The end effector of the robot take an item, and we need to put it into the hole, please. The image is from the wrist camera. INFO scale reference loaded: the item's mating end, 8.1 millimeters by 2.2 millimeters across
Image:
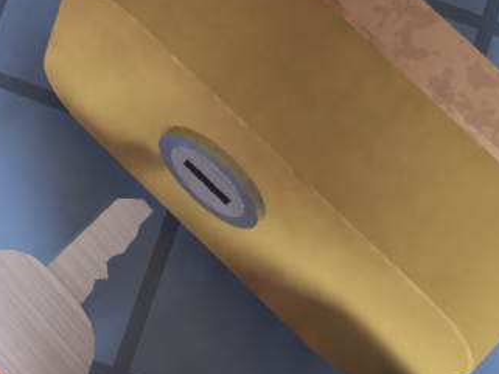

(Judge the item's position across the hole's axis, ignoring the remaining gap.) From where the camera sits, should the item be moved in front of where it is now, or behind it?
in front
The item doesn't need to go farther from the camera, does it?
No, it doesn't.
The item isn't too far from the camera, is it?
Yes, it is.
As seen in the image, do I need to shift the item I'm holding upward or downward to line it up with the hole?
downward
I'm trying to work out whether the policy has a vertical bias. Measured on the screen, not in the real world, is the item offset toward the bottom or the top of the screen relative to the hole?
Top
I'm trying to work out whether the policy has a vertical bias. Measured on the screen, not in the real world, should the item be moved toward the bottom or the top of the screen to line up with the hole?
Bottom
